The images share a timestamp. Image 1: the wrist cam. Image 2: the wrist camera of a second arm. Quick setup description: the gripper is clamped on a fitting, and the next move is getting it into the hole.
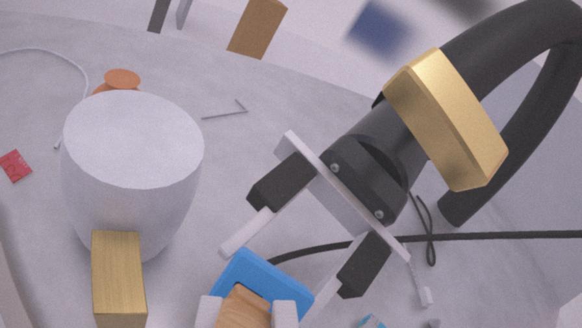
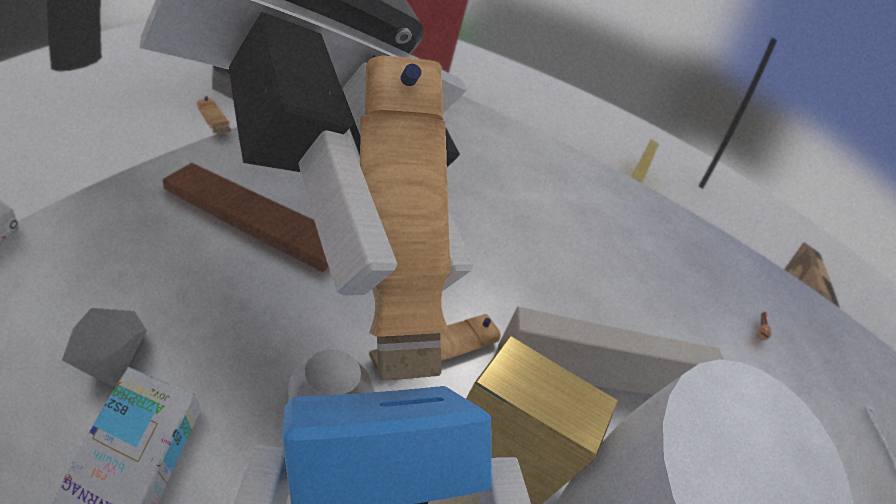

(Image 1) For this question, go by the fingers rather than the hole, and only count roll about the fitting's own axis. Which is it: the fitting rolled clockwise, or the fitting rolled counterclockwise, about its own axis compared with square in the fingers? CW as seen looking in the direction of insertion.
clockwise
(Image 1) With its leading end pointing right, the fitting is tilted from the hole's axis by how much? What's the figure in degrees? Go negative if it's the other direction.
0
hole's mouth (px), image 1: [247, 292]
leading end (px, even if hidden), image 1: [248, 296]
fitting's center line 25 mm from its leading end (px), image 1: [246, 320]
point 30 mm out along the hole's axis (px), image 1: [246, 320]
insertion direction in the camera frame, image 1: [-0.13, 0.15, 0.98]
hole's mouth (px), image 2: [411, 401]
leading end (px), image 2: [410, 376]
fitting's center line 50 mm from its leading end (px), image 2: [403, 129]
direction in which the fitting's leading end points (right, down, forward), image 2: [0.03, 1.00, -0.07]
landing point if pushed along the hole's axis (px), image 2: [411, 401]
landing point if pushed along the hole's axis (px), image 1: [248, 292]
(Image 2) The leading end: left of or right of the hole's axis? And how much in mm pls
0.0 mm
